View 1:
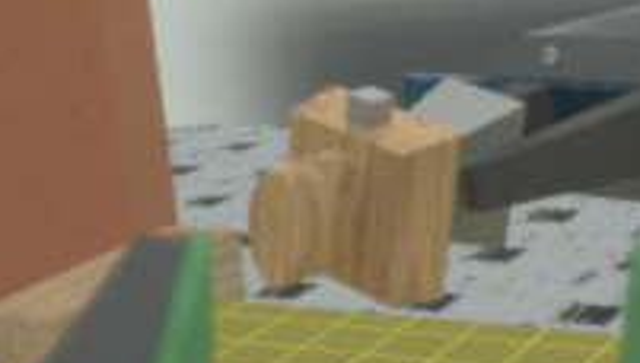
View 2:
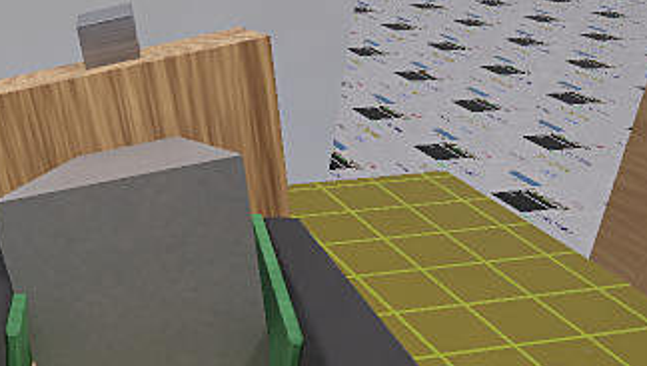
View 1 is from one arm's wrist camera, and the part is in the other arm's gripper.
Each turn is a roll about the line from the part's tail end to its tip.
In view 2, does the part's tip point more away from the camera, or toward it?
away
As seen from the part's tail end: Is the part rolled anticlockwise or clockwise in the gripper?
anticlockwise
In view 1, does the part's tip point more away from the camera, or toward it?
toward
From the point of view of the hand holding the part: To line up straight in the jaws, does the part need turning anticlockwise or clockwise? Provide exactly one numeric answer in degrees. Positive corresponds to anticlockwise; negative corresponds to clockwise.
-13
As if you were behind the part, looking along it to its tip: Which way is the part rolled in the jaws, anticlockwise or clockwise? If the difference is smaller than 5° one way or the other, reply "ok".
anticlockwise
